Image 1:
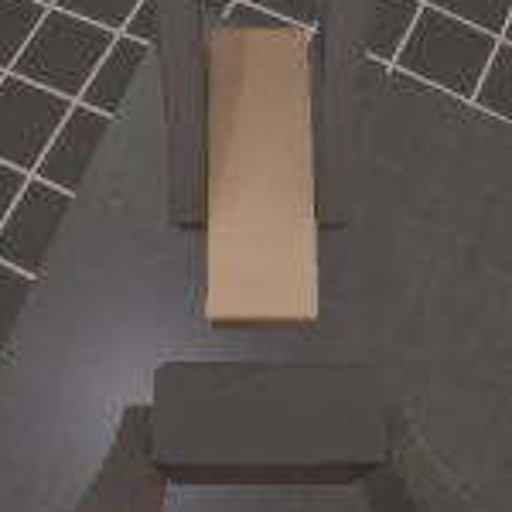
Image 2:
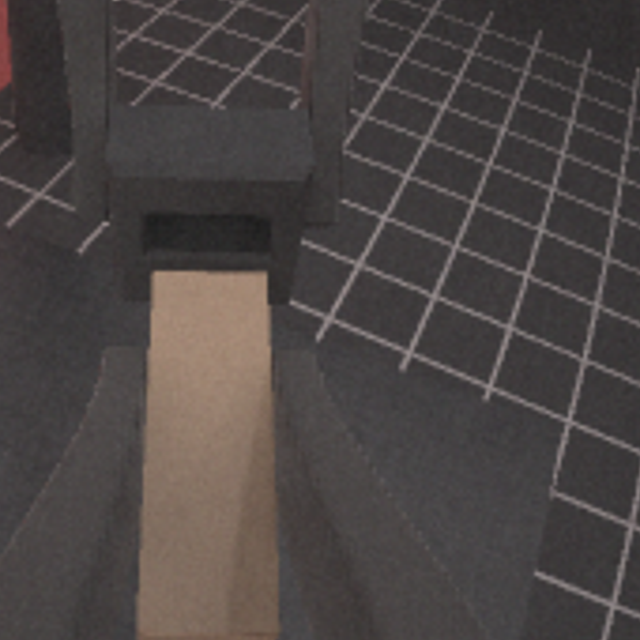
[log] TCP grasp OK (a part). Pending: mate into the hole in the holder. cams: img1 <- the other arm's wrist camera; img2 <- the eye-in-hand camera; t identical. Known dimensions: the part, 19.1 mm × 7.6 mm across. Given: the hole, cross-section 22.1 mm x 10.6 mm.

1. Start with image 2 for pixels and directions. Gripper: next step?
It's lined up and straight, so slide it straight in.
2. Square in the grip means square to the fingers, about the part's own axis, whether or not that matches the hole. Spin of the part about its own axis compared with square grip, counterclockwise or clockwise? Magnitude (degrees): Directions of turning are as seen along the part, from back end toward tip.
0°
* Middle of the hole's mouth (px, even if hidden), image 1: [262, 382]
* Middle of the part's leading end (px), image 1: [262, 324]
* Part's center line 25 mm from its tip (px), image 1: [260, 195]
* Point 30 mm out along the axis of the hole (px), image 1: [261, 222]
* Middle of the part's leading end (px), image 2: [209, 284]
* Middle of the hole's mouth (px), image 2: [209, 238]
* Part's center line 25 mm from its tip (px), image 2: [208, 412]
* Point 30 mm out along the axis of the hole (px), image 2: [209, 382]
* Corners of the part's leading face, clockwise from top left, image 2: [153, 269], [266, 272], [262, 299], [154, 296]
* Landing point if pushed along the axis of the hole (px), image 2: [209, 238]
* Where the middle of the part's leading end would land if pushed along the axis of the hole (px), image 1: [262, 382]
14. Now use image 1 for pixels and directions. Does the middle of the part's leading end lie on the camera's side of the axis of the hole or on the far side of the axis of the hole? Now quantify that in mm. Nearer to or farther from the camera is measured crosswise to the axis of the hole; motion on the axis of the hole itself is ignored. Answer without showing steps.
0.0 mm
